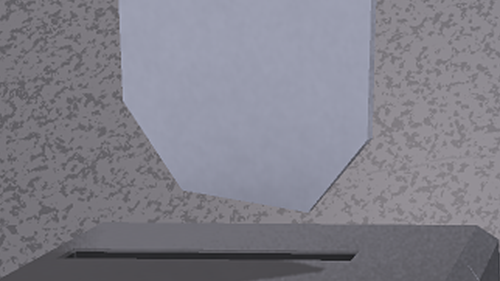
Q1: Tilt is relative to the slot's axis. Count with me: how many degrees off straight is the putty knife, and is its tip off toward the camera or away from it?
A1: 2 degrees, away from the camera.
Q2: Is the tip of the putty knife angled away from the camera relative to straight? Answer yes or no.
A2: yes
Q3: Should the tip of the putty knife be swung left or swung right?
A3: It should be swung right.
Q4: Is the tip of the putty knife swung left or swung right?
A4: It's swung left.
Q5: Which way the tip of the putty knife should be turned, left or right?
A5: It should be turned to the right.
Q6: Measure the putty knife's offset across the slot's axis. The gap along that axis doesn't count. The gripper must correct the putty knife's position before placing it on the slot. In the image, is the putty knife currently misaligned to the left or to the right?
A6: To the right
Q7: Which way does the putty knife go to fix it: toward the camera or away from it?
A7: Away from the camera, 1.4 mm.
